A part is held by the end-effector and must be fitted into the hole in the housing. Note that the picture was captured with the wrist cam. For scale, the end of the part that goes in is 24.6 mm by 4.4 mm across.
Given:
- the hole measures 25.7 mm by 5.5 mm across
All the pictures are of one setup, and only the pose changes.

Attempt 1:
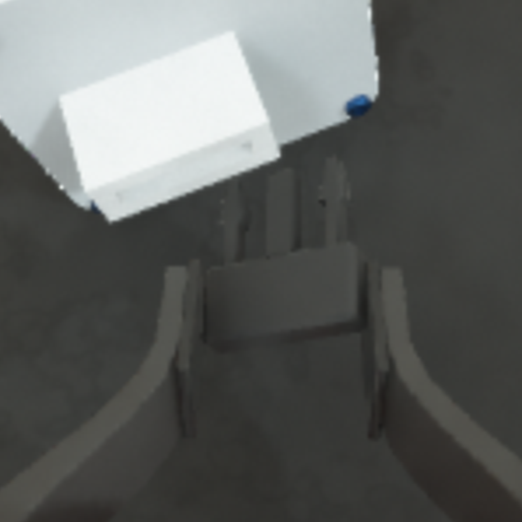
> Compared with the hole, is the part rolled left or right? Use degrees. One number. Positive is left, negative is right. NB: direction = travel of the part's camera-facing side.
15
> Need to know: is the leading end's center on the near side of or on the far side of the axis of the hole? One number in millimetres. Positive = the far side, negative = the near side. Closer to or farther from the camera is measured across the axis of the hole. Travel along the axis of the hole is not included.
6.0
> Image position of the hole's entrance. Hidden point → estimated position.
[186, 173]
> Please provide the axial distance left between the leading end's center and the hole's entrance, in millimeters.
3.7 mm

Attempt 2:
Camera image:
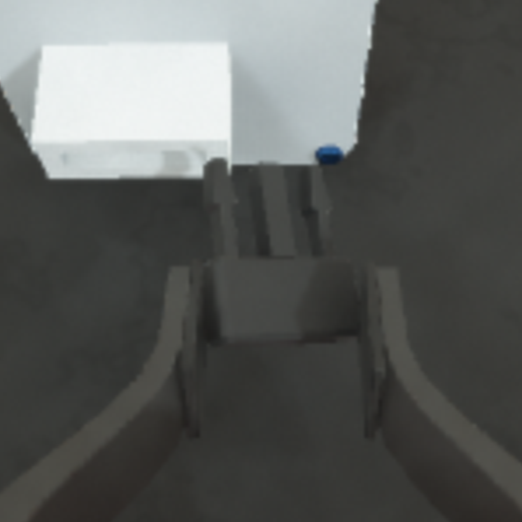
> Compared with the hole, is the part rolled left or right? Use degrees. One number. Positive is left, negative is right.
-31
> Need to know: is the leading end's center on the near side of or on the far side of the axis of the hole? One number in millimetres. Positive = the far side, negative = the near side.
-3.4
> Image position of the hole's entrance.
[135, 159]
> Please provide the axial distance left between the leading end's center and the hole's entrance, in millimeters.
2.4 mm

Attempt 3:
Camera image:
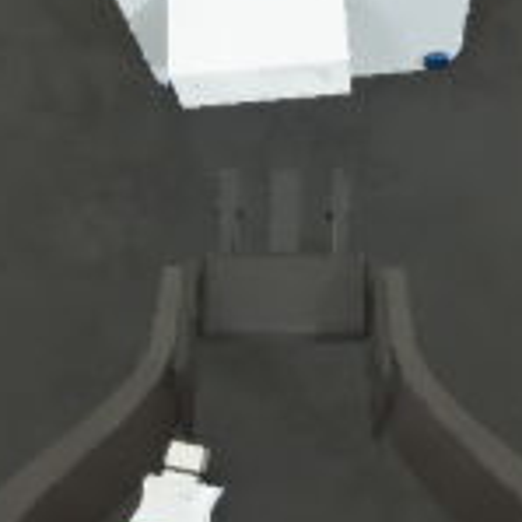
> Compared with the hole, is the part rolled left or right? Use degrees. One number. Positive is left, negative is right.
-6
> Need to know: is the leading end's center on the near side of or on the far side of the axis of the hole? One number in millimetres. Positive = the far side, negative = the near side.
-1.7
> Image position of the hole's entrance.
[262, 84]
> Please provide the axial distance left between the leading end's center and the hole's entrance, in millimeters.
19.6 mm

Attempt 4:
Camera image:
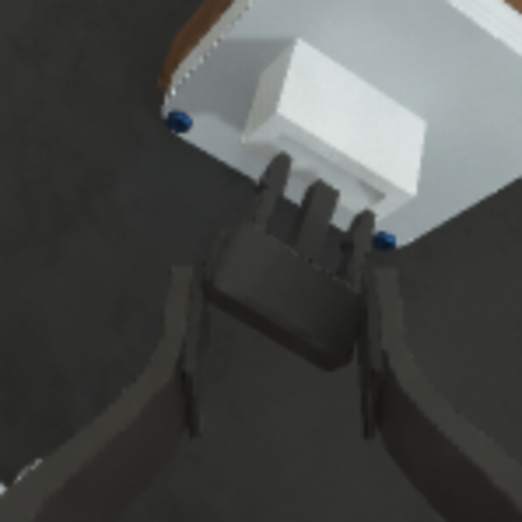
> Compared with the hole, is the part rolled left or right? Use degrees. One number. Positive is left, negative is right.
1
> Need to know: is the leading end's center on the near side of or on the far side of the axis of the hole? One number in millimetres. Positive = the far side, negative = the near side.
-5.3
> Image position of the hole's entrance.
[328, 171]
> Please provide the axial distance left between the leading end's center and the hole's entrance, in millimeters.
8.5 mm

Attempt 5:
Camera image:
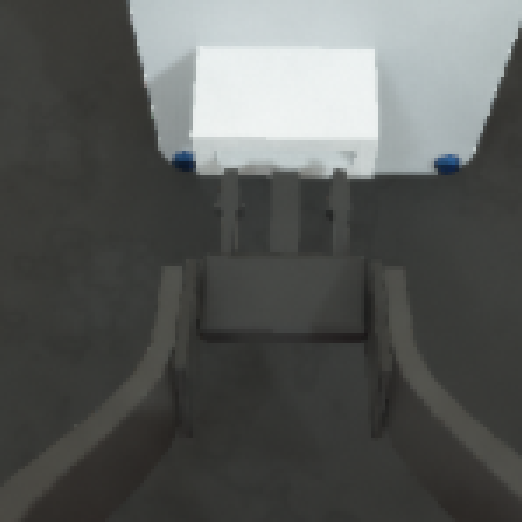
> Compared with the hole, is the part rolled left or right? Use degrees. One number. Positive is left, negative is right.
0
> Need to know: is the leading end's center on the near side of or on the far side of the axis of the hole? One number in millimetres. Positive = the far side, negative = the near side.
0.0
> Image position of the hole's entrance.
[285, 157]
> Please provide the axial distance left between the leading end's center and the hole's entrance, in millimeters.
3.7 mm
